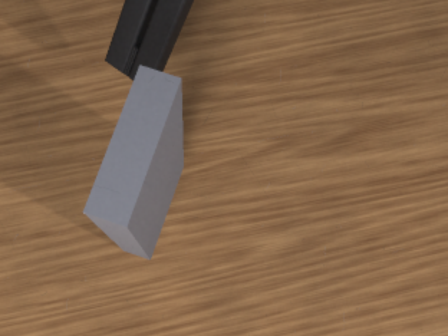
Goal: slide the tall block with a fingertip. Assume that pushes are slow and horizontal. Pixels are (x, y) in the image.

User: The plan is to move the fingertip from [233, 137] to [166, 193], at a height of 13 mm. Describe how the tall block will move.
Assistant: It slides, and turns counterclockwise by about 15° (seen from above).
